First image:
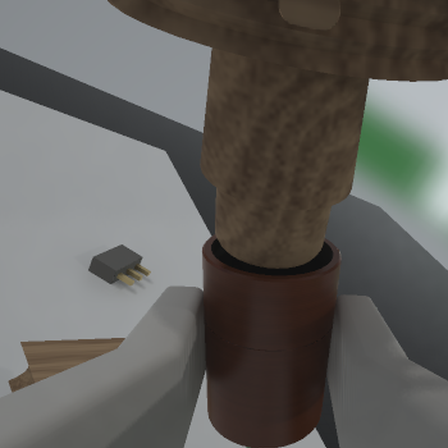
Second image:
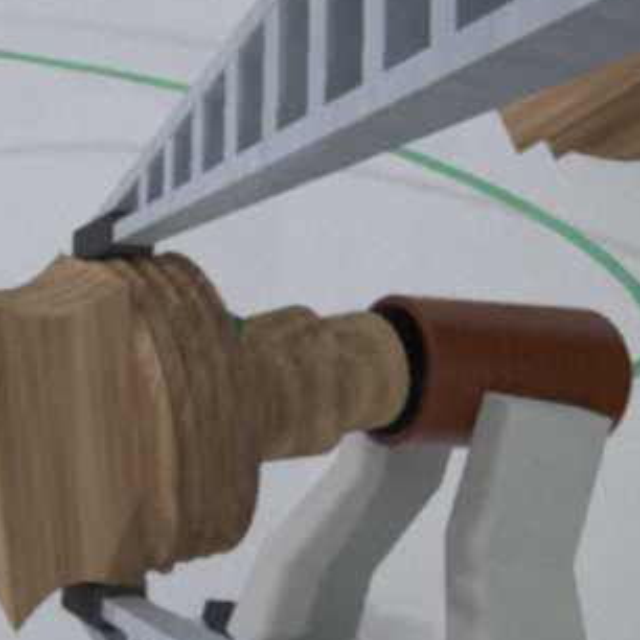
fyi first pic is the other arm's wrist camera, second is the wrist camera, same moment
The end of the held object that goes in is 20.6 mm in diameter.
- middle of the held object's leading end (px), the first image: [269, 237]
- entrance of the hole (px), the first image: [273, 248]
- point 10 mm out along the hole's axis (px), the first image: [275, 197]
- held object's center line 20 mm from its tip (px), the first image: [283, 134]
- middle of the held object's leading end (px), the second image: [372, 367]
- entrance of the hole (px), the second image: [385, 370]
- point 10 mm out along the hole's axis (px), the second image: [335, 367]
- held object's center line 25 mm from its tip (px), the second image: [245, 391]
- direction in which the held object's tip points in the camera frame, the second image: [0.94, -0.16, 0.31]
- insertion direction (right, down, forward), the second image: [0.96, 0.04, 0.29]
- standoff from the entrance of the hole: 2.2 mm
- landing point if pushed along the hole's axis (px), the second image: [383, 368]
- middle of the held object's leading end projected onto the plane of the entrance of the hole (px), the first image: [269, 247]
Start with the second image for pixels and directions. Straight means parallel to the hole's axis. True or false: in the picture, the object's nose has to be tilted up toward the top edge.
False
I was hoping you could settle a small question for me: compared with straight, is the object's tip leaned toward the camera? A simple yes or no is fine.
No
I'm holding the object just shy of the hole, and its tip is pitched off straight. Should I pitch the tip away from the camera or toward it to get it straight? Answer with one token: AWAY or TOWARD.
TOWARD
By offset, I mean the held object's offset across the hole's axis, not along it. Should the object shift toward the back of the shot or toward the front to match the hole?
Toward the front
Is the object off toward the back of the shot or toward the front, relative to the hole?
Toward the back
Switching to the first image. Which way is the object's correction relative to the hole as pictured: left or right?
Right
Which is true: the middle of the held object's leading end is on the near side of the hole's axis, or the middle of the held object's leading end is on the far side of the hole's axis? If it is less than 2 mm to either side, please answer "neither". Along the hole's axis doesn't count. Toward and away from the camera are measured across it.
neither
